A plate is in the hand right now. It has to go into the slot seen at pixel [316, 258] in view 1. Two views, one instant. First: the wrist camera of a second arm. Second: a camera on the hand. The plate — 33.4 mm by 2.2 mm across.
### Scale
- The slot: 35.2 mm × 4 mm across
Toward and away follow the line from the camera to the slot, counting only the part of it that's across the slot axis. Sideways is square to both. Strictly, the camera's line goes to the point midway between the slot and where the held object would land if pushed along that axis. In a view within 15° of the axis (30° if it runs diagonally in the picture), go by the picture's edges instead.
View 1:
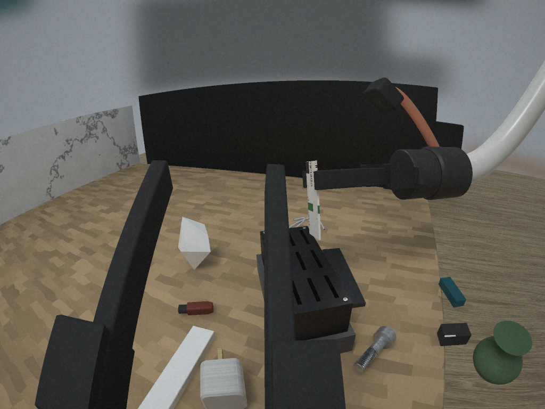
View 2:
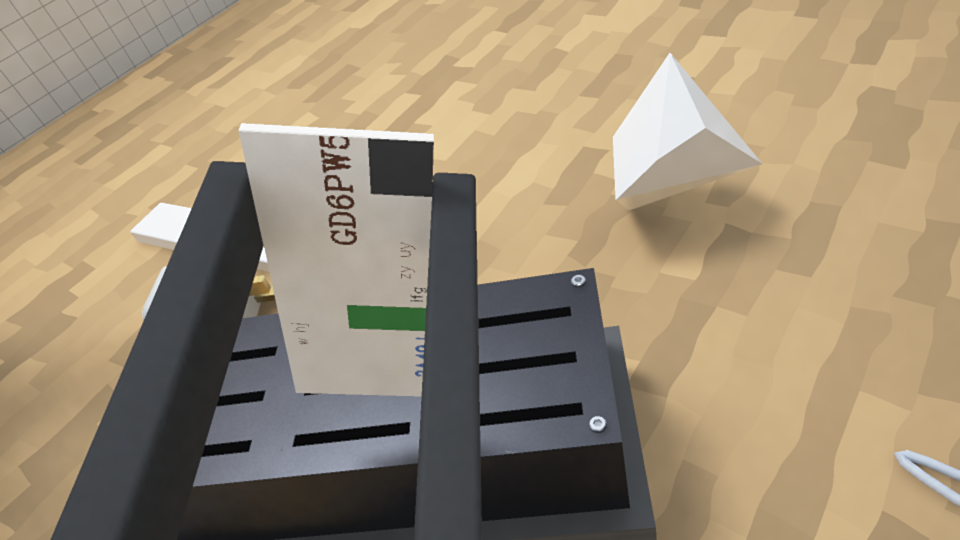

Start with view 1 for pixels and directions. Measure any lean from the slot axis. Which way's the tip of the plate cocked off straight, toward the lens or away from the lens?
Toward
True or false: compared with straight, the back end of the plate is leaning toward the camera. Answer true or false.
false
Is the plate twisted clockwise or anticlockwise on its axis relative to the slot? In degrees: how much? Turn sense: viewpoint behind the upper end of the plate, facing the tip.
1 degree anticlockwise
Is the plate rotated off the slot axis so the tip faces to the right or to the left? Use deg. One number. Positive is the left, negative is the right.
-4
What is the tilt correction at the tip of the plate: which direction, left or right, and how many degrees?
Left, 4°
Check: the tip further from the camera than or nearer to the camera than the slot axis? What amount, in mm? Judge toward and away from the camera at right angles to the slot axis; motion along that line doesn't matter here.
10.5 mm further
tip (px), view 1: (314,236)
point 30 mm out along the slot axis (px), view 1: (317,234)
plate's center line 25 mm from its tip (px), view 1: (313,214)
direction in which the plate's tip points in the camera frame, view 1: [0.07, 0.99, 0.12]
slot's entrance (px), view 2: (350,434)
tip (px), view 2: (361,391)
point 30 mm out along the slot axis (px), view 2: (310,374)
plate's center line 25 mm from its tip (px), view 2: (356,332)
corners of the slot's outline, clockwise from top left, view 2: (294,434), (410,421), (409,434), (292,447)
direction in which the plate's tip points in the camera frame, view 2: [-0.08, 0.69, 0.72]
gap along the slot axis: 21.1 mm
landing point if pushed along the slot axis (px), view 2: (386,433)
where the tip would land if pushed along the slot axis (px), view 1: (314,253)
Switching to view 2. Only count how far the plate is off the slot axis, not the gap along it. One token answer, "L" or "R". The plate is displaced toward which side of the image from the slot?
R
